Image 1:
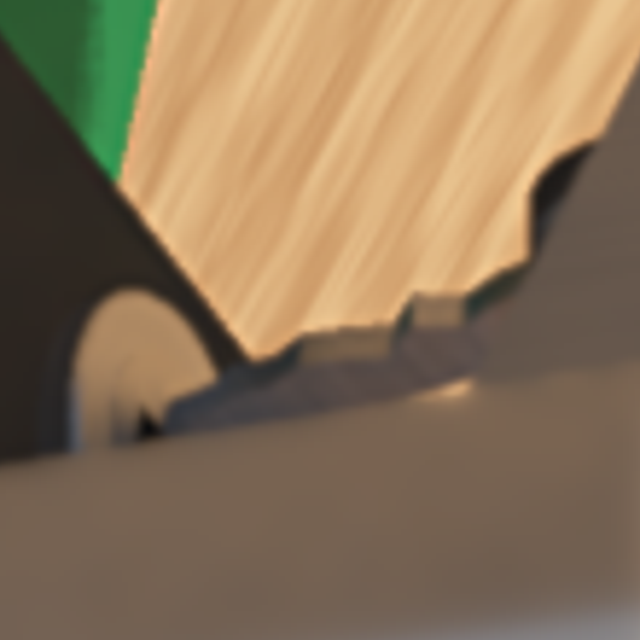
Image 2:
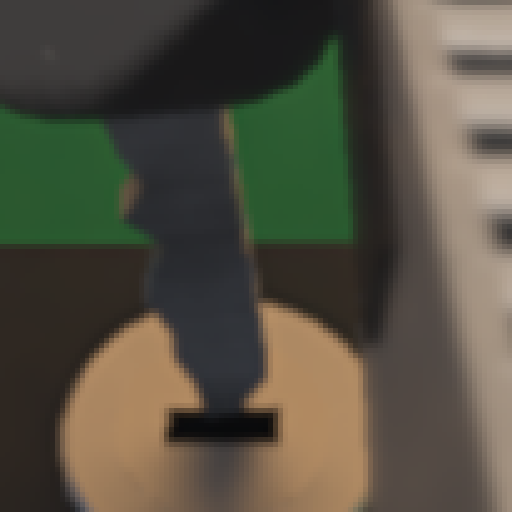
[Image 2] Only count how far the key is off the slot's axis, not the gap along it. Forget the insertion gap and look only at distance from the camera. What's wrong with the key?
Too far from the camera.
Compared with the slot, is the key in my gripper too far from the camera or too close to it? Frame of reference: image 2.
It's too far from the camera.
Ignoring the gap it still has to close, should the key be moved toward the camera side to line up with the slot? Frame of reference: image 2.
Yes
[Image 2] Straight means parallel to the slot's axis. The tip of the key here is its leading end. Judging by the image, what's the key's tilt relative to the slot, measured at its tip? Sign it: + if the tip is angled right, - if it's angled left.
5.3°
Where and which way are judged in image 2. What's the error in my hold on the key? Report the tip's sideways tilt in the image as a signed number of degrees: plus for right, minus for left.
5.3°
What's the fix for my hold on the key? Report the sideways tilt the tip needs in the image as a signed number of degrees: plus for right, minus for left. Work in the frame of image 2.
-5.3°
